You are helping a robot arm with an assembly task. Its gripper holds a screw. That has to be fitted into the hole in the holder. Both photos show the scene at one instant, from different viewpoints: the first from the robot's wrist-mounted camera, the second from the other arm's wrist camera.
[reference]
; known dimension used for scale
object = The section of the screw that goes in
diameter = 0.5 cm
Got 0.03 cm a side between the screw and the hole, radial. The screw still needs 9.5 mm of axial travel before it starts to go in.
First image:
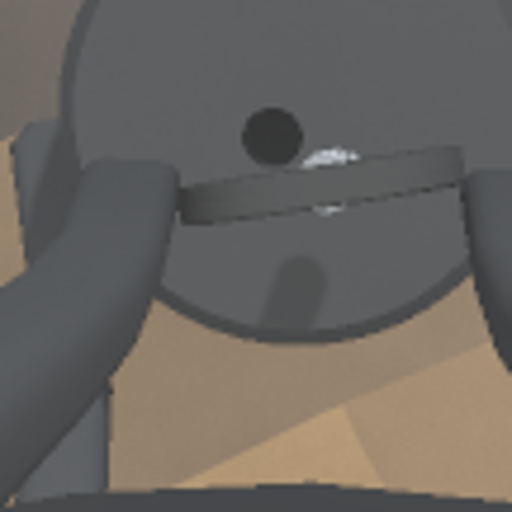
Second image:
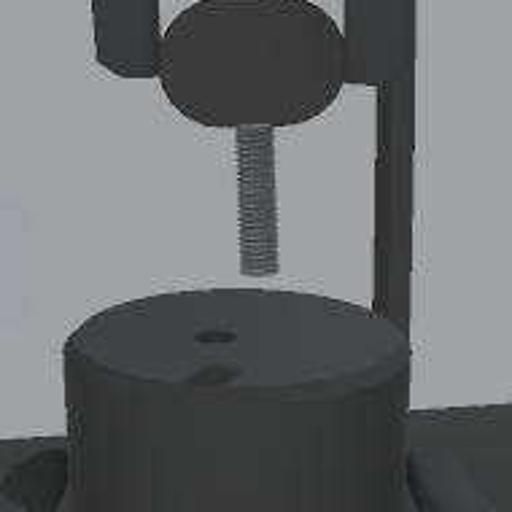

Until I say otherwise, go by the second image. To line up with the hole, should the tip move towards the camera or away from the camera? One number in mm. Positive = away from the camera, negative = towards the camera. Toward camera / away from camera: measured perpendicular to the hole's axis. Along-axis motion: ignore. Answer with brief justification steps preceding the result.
Tip at (259, 272), hole at (215, 337)
Gap along the axis ≈ 9.5 mm
Pushed straight in, it lands at (259, 347)
Its miss has a component of 9.8 px towards the camera
Scale that way ≈ 2.45 px/mm
Offset = 9.8 / 2.45 = 4.0 mm
So: 4.0

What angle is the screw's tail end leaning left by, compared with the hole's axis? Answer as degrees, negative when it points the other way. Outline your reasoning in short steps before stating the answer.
Tip at (259, 272)
30 mm back along its center line: (250, 25)
If it were straight, that would be at (261, 25)
The difference has a component of 10.1 px left
At about 8.6 px/mm, that's 10.1 / 8.6 = 1.2 mm
Its tail end leans asin(1.2 / 30) = 2° that way, so its tip points right
So: 2
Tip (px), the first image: (336, 176)
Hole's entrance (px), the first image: (272, 137)
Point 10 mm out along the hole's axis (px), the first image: (268, 140)
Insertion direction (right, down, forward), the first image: [0.00, 0.00, 1.00]
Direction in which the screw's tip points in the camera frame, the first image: [0.04, 0.02, 1.00]
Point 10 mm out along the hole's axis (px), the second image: (215, 260)
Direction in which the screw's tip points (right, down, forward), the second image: [0.04, 0.93, 0.36]
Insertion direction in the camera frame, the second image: [0.00, 0.93, 0.38]
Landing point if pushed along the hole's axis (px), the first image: (337, 171)

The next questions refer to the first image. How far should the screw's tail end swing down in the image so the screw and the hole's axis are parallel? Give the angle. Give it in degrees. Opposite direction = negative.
1

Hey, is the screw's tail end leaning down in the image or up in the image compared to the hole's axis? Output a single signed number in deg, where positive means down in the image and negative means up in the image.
-1
